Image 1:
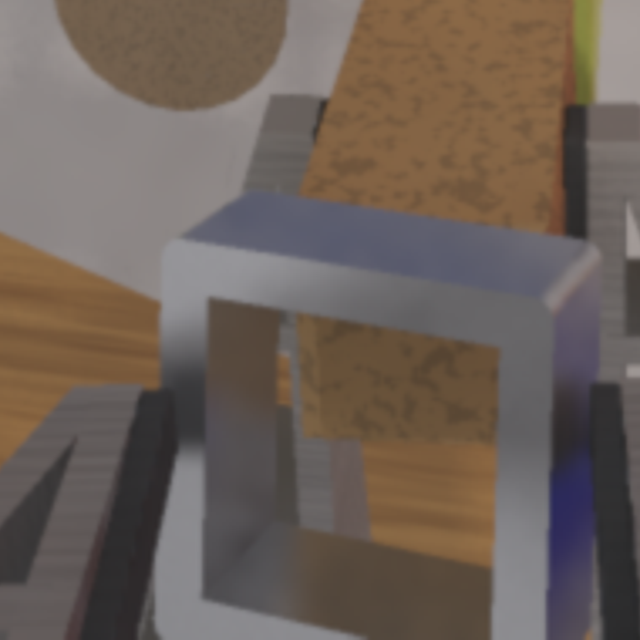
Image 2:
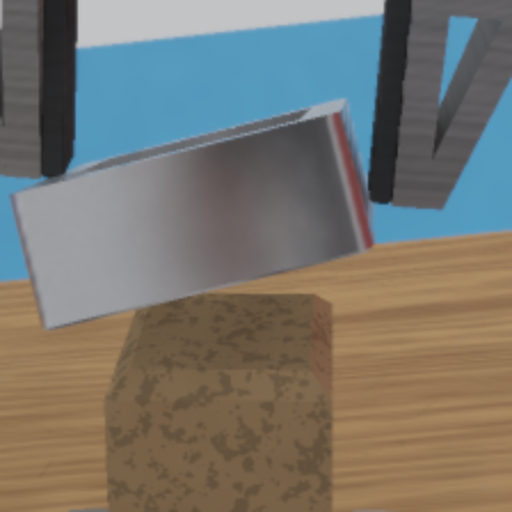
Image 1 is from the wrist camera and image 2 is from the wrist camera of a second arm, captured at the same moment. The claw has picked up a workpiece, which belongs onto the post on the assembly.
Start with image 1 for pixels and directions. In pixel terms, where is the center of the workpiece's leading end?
(409, 406)

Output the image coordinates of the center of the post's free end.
(420, 348)

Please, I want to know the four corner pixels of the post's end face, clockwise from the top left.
(312, 253), (523, 260), (526, 442), (321, 434)

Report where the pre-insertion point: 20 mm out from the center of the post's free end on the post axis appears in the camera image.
(386, 528)

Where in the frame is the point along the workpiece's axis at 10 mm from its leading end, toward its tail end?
(357, 463)

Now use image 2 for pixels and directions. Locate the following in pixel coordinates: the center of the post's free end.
(227, 329)

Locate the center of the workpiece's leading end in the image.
(226, 262)

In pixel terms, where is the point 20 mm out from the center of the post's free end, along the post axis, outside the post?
(223, 133)

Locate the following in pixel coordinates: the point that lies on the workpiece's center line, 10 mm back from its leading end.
(201, 162)

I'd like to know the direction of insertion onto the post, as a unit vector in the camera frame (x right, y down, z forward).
[0.00, 0.98, 0.21]

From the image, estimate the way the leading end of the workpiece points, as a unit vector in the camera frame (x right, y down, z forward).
[0.24, 0.97, -0.03]

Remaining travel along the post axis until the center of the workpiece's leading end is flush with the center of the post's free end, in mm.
6.9 mm

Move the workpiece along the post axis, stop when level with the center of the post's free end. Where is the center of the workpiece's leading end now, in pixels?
(227, 329)

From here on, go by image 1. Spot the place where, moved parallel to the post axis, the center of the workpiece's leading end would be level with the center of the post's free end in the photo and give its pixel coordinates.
(420, 349)

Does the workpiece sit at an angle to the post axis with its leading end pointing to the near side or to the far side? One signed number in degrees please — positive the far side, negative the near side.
11

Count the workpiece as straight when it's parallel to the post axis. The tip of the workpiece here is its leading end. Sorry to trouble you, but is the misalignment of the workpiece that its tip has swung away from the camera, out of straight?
Yes

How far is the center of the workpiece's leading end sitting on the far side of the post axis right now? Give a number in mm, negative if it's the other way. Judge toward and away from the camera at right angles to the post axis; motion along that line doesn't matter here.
0.0

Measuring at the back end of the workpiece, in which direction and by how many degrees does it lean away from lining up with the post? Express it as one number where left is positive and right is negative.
+17°

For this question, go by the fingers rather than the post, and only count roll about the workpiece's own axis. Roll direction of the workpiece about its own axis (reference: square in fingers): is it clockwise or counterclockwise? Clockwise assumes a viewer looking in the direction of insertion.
Clockwise

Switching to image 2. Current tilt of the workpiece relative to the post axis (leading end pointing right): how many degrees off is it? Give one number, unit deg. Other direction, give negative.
13

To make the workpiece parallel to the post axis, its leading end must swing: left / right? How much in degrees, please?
Left, 13 degrees
